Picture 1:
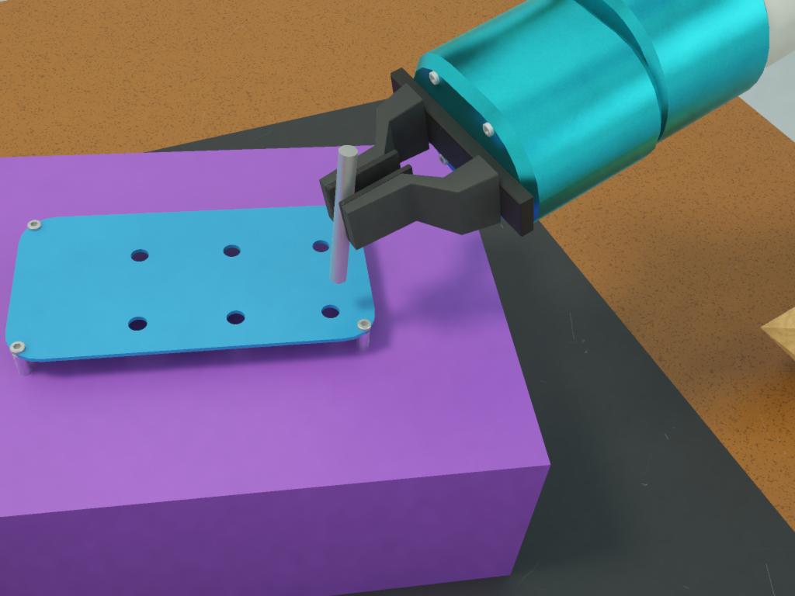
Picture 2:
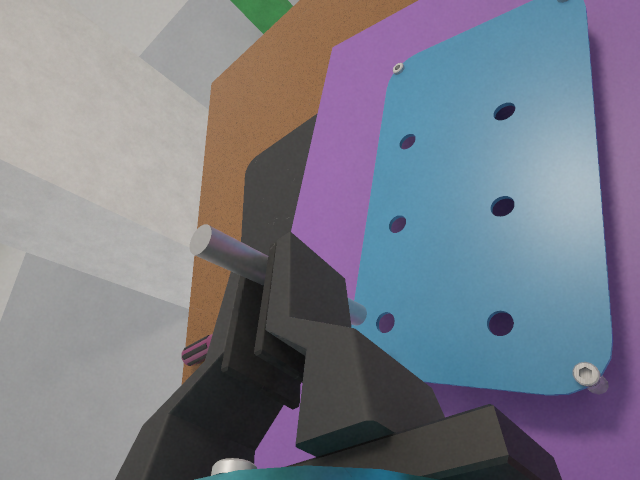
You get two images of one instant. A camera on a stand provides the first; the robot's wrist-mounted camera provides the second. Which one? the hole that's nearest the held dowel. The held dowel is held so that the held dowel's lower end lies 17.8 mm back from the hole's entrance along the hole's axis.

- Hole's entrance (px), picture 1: (330, 311)
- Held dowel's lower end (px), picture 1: (337, 277)
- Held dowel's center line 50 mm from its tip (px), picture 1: (346, 174)
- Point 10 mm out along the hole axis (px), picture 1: (331, 294)
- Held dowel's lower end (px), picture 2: (357, 314)
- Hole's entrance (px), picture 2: (385, 322)
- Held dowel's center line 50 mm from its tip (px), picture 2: (236, 256)
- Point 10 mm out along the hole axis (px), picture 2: (369, 314)
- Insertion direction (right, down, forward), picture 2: [0.63, 0.39, 0.67]
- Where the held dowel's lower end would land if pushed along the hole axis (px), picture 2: (387, 329)
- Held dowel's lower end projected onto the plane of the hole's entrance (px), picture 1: (336, 308)

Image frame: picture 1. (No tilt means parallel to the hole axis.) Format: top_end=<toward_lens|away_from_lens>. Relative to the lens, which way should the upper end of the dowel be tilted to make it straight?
top_end=toward_lens

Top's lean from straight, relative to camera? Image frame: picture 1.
3° away from the camera.

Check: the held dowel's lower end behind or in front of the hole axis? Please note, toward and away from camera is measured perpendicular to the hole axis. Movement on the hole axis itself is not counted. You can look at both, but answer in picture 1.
Behind

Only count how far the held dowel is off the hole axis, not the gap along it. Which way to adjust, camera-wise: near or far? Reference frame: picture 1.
Near.

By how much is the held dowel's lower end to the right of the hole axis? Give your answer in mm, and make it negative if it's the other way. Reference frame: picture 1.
2.3

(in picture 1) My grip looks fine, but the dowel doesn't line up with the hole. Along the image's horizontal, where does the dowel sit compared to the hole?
To the right of it.

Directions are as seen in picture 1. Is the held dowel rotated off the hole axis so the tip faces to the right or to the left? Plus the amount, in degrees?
Left, 1°
